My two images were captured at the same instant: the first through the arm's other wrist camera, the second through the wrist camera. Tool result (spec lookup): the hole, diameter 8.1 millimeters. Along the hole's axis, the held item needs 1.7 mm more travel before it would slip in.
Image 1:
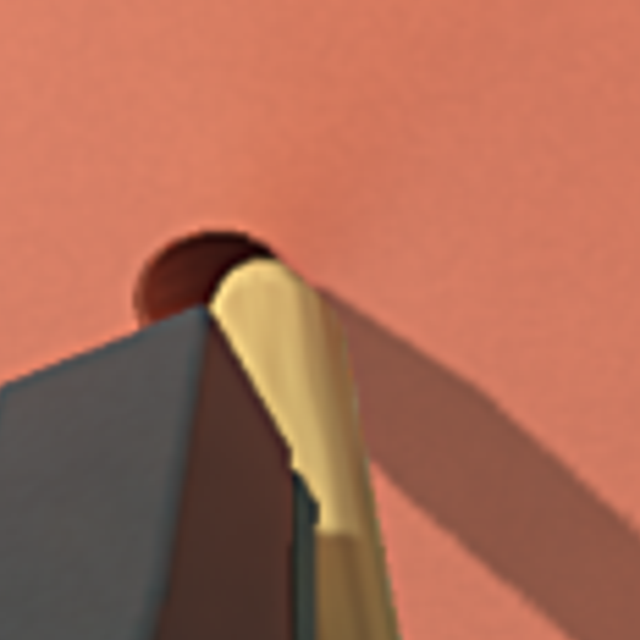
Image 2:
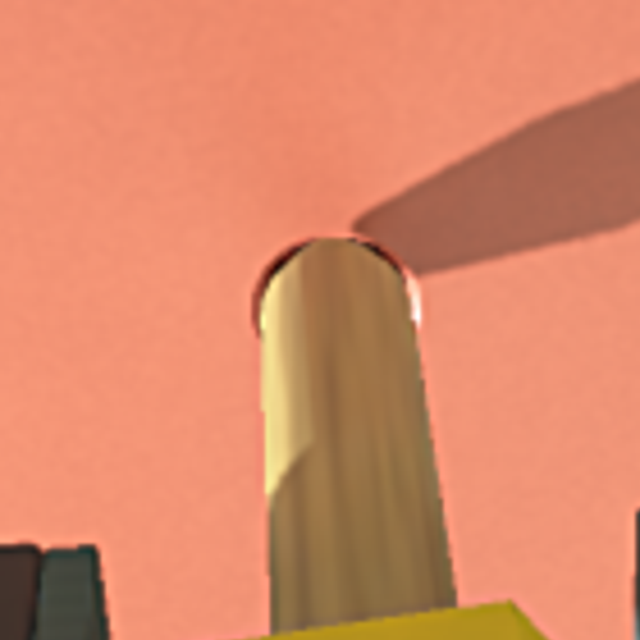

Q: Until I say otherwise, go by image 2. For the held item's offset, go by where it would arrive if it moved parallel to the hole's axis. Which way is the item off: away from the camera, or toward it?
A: toward
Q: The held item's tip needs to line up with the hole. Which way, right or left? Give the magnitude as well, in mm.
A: 0 mm
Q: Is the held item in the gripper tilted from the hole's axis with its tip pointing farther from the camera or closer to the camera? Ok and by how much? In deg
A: 5° farther
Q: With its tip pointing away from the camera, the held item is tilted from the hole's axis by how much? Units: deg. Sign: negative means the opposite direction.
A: 5
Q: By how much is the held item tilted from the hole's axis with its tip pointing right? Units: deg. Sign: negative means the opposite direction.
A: -1
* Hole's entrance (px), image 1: (218, 301)
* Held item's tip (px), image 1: (264, 301)
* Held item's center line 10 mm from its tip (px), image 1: (279, 407)
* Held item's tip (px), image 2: (334, 279)
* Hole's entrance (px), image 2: (336, 307)
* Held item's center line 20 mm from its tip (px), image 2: (350, 456)
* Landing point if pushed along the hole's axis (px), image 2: (333, 264)
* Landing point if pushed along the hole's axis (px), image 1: (264, 284)
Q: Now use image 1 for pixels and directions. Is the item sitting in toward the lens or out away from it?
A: in
